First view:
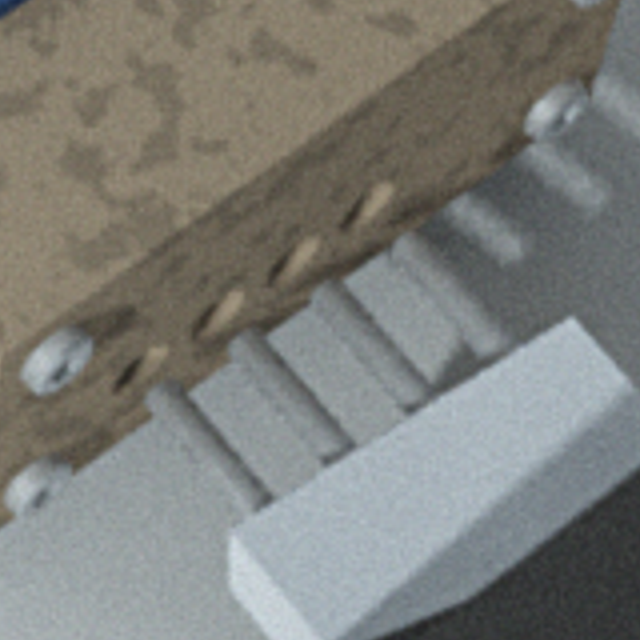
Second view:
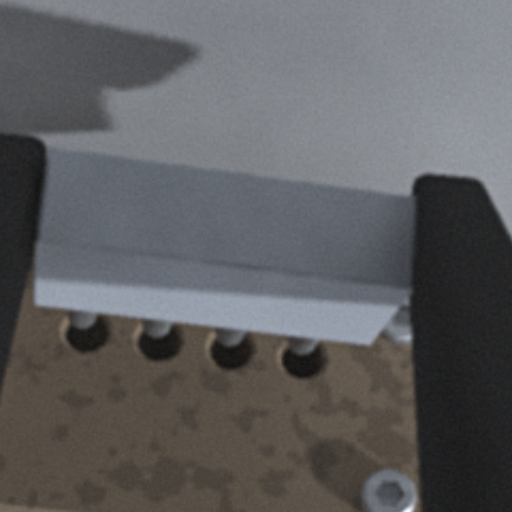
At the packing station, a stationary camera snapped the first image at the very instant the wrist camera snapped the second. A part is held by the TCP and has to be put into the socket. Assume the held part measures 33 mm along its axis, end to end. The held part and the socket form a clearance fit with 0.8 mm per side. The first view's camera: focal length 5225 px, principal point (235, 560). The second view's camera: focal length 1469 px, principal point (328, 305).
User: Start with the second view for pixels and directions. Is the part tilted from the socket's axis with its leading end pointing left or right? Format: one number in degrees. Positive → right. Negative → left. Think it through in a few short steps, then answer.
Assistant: Leading end at (192, 327)
30 mm back along its center line: (228, 231)
If it were straight, that would be at (200, 188)
The difference has a component of 30.3 px right
At about 11.15 px/mm, that's 30.3 / 11.15 = 2.7 mm
Its rear end leans asin(2.7 / 30) = 5° that way, so its leading end points left
Answer: -5
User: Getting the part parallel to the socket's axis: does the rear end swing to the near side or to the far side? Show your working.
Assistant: If it were straight, the part would be seen about 25° from end-on
It's seen about 18° from end-on
Its rear end leans 25 - 18 = 7° to the near side, so its leading end points to the far side
Answer: far side
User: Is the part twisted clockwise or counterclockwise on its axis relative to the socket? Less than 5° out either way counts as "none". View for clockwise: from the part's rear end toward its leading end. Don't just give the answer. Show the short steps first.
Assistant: Across its leading end, its midline runs from (68, 312) to (313, 342)
Matched to the socket, that would run from (69, 308) to (313, 347)
So it's rolled about 2° counterclockwise
Answer: none
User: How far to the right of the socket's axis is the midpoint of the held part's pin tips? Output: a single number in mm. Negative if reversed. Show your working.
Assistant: Leading end at (192, 327), socket at (194, 344)
Gap along the axis ≈ 3.3 mm
Pushed straight in, it lands at (192, 340)
Its miss has a component of 3.0 px left
Scale that way ≈ 9.08 px/mm
Offset = 3.0 / 9.08 = 0.3 mm
Answer: -0.3
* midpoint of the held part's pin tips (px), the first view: (284, 317)
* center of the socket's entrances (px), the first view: (254, 288)
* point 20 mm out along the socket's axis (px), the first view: (421, 465)
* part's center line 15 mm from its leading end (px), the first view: (397, 448)
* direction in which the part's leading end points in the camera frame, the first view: [-0.58, -0.70, 0.41]
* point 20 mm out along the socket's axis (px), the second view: (199, 260)
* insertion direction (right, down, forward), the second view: [-0.11, 0.43, 0.89]
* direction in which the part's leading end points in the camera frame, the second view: [-0.19, 0.30, 0.93]
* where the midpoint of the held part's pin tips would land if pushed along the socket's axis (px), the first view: (257, 288)
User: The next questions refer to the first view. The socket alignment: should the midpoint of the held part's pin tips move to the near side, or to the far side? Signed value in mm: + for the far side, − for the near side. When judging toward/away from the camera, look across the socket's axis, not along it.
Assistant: -0.5
